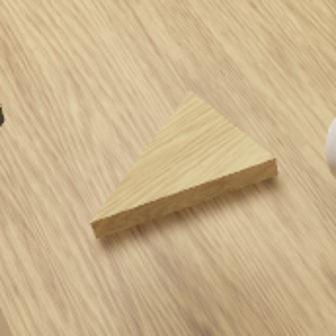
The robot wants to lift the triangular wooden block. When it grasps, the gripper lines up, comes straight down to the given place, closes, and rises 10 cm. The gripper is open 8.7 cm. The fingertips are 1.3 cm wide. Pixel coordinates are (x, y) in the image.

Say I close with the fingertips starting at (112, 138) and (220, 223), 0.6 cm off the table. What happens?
It's held firmly, and lifts cleanly.
